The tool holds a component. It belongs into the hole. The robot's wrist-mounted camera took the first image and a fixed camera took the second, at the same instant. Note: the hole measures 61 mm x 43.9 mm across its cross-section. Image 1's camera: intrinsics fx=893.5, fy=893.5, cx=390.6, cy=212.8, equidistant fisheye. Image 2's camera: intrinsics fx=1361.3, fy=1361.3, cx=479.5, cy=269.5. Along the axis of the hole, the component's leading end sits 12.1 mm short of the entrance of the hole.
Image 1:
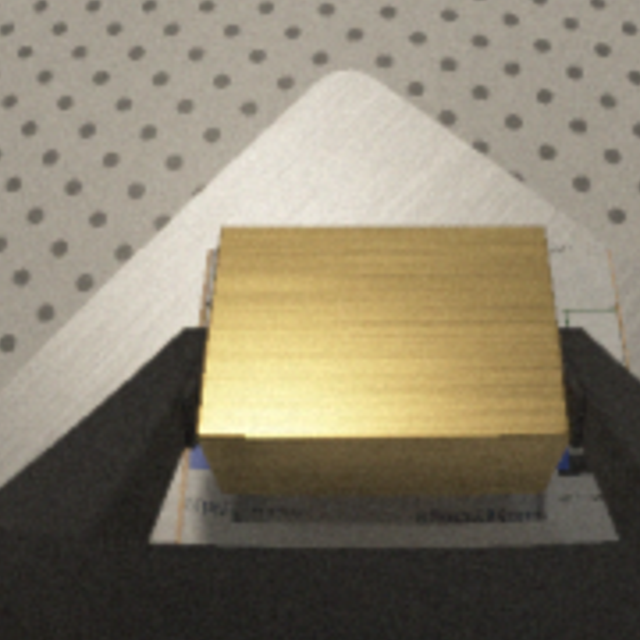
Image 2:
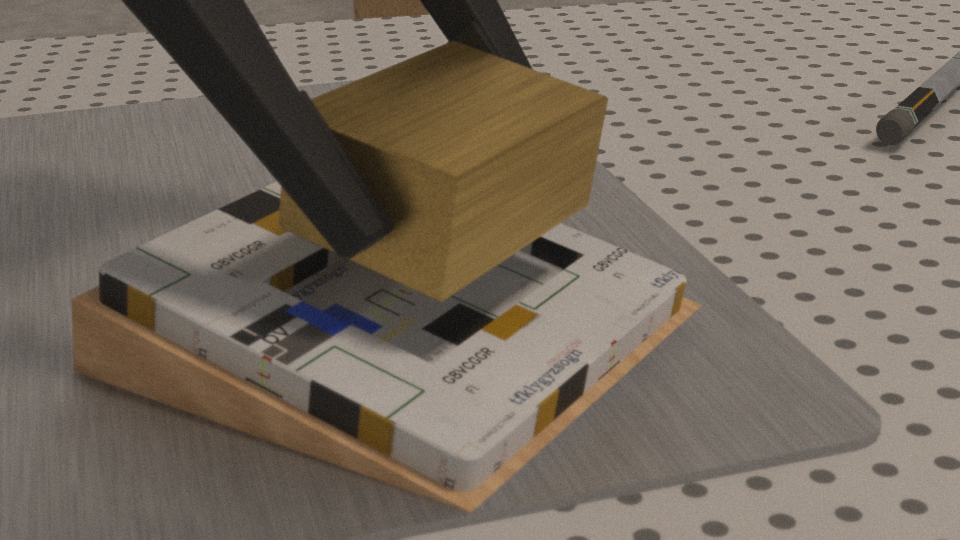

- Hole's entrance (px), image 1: (388, 421)
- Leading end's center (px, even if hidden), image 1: (382, 395)
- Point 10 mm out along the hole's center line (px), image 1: (389, 400)
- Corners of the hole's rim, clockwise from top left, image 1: (246, 326), (529, 326), (547, 520), (231, 521)
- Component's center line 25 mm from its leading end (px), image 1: (383, 330)
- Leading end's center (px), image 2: (440, 217)
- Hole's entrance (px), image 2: (430, 267)
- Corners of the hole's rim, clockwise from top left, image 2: (261, 281), (429, 189), (584, 254), (432, 364)
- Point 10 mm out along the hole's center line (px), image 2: (435, 227)
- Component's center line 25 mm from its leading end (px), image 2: (453, 111)
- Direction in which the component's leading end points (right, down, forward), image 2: [-0.13, 0.86, 0.50]
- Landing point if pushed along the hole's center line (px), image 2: (433, 265)
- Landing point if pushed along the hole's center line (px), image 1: (382, 421)

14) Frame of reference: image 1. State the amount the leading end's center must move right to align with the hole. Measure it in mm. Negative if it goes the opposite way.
1

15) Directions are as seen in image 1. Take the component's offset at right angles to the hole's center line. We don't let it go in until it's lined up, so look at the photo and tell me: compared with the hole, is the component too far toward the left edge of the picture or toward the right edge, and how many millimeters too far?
Toward the left edge, 1 mm

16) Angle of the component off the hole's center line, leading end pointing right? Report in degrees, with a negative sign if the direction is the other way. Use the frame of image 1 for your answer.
0

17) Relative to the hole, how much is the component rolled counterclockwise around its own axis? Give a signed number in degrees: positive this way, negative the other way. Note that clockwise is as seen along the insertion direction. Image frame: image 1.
0

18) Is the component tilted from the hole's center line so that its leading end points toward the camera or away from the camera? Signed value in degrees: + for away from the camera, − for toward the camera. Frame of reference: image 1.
0

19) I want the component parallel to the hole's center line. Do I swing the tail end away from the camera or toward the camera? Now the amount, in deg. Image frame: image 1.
0 degrees

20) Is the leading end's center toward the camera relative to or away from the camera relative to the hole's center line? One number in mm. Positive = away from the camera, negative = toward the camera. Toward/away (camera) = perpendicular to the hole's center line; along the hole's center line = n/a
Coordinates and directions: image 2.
1

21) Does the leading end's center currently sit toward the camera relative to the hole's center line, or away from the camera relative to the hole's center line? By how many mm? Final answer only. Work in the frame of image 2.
Away, 1 mm
